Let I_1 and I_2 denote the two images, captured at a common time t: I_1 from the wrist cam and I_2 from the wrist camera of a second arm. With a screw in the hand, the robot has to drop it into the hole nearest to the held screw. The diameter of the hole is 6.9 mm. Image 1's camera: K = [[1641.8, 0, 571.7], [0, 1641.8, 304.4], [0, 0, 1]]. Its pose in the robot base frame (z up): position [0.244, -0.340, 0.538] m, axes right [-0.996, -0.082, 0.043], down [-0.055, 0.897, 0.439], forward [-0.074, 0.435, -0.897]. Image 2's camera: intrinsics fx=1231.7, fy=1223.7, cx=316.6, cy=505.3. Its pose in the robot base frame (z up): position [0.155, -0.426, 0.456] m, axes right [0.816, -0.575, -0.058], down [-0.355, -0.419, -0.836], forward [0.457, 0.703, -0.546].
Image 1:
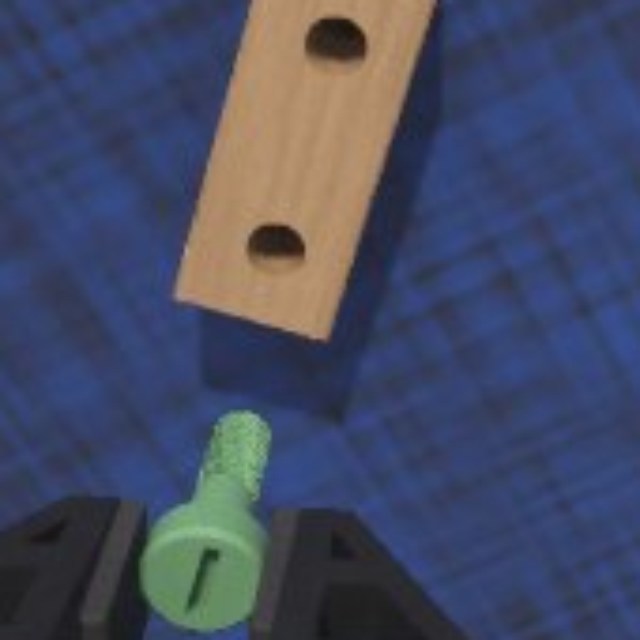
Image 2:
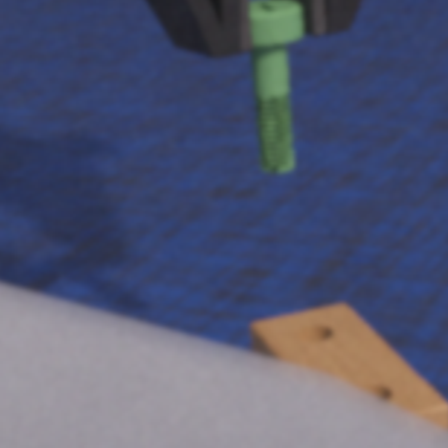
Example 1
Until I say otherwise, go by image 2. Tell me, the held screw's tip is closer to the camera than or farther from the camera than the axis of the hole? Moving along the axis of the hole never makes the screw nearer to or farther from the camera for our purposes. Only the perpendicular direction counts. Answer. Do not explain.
farther
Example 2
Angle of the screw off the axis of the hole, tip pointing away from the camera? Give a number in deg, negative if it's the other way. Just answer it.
0
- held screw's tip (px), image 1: (242, 434)
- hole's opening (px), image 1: (275, 250)
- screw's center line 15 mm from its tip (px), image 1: (220, 515)
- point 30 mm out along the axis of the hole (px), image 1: (239, 374)
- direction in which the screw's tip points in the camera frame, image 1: [-0.04, -0.44, 0.90]
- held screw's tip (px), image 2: (277, 167)
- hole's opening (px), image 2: (314, 333)
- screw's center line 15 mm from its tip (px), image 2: (270, 76)
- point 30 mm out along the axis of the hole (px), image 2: (303, 166)
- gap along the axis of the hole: 28 mm
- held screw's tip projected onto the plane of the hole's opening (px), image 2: (288, 319)
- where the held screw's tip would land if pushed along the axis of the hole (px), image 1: (275, 313)
